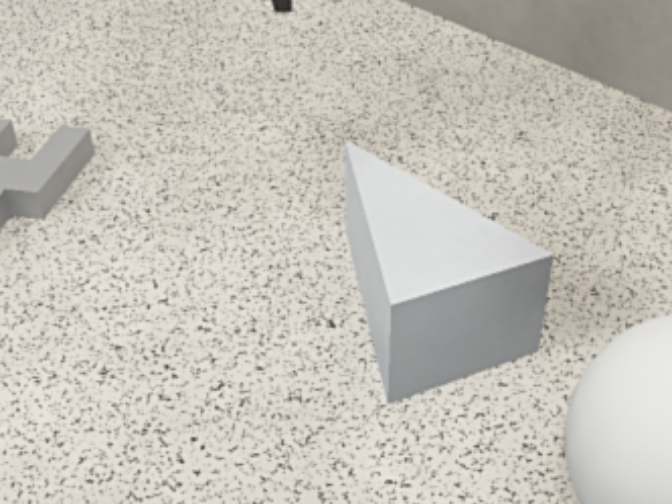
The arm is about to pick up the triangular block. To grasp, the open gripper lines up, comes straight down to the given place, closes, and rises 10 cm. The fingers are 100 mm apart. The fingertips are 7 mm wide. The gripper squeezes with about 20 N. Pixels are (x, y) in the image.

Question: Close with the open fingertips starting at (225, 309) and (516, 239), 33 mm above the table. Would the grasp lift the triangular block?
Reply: Yes
